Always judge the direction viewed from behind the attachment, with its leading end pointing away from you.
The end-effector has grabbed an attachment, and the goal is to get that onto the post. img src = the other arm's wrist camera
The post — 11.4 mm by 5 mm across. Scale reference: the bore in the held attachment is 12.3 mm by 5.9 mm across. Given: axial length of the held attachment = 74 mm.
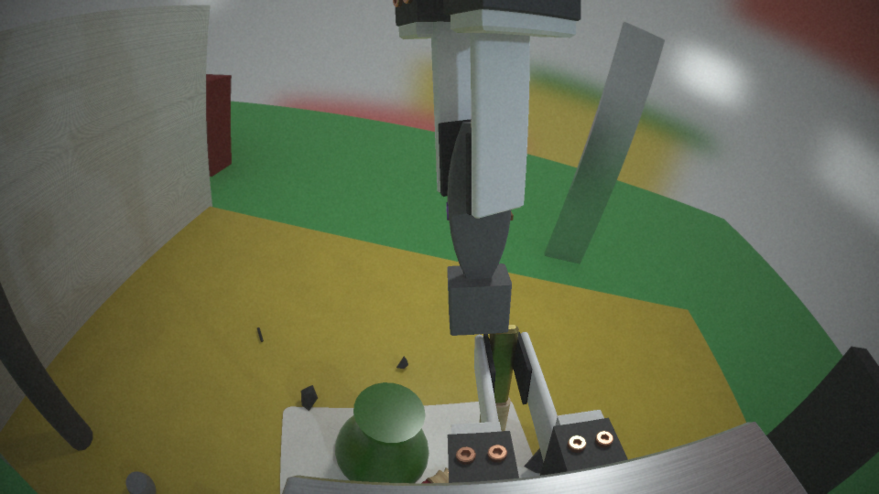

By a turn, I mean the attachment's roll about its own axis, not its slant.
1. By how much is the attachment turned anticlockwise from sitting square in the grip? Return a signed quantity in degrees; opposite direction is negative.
-26
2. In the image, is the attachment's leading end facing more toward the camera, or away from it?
Away
